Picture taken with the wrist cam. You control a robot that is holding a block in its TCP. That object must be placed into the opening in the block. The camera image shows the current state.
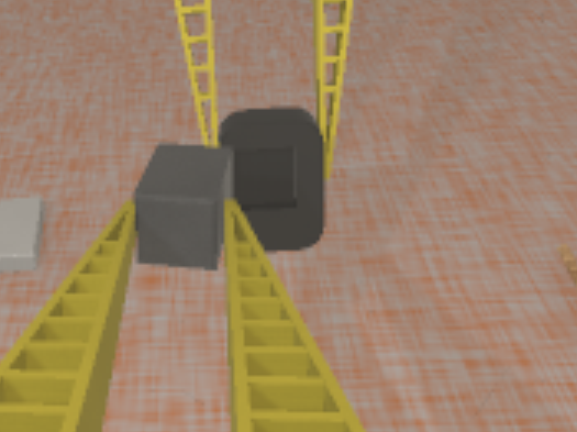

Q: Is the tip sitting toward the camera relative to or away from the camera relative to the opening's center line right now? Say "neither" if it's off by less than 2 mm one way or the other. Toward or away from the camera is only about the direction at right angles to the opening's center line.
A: toward
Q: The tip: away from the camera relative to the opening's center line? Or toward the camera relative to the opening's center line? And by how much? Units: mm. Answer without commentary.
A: 16 mm toward
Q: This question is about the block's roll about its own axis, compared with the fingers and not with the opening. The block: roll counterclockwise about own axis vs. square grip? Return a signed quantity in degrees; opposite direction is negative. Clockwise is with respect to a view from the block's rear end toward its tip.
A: +1
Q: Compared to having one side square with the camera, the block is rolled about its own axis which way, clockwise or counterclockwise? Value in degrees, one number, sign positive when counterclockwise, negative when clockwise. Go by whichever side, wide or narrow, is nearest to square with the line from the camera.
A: +18
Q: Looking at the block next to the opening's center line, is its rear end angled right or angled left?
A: left
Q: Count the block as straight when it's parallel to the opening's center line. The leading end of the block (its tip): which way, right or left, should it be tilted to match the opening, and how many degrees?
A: Left, 9°
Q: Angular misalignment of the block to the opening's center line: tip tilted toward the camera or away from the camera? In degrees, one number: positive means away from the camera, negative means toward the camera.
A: -6
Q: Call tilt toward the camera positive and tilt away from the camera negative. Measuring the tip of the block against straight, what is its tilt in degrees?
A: +6°
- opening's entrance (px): x=264, y=179
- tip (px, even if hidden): x=196, y=177
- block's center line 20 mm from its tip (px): x=183, y=212
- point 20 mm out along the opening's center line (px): x=268, y=203
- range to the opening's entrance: 25.7 cm
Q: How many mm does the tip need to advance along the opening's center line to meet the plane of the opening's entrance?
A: Hard to tell from this far: probably 31 to 57 mm. A closer look would help.
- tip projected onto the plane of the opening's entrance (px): x=197, y=137
